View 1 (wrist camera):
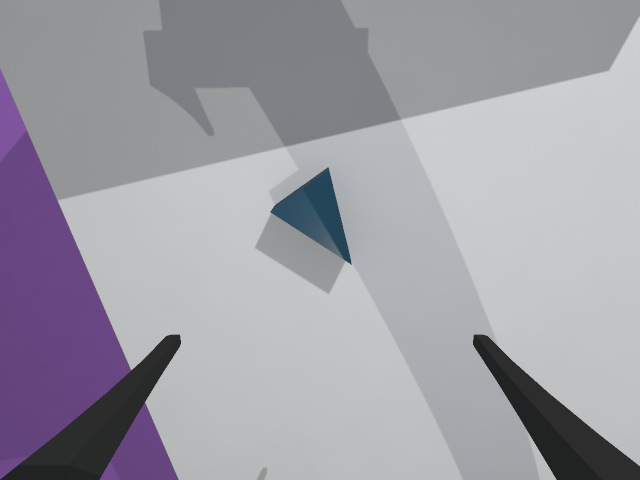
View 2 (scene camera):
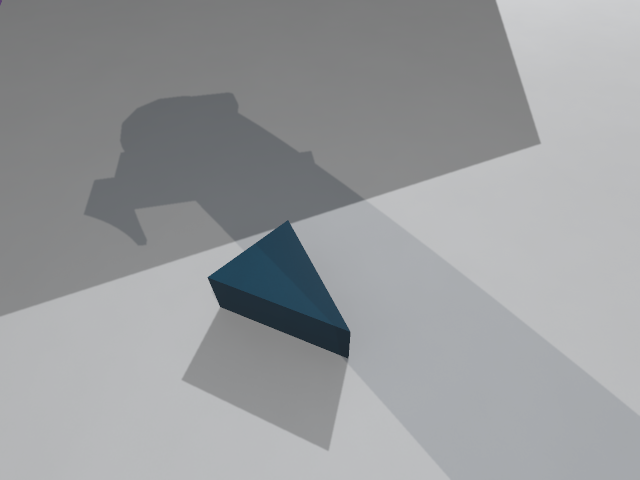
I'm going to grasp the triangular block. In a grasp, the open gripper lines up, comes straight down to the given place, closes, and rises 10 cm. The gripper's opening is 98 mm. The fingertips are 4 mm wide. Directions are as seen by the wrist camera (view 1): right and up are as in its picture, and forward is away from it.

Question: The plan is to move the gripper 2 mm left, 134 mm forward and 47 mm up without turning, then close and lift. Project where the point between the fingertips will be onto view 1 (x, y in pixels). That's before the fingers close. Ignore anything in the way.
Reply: (319, 221)

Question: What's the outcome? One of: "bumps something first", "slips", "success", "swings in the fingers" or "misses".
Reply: success
